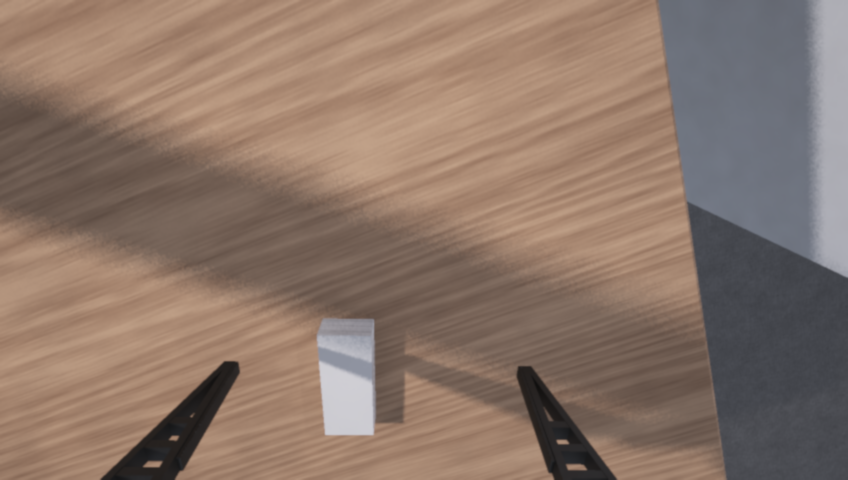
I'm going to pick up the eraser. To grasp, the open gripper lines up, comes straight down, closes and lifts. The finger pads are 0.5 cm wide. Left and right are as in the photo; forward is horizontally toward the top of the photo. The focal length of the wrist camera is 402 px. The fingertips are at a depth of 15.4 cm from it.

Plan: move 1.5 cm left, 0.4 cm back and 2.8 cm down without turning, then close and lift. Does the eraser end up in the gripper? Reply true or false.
true

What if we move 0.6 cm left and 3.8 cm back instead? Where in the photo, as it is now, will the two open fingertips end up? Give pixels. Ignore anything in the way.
(241, 440) and (494, 443)

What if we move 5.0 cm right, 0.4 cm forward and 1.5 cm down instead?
(374, 331) and (627, 336)
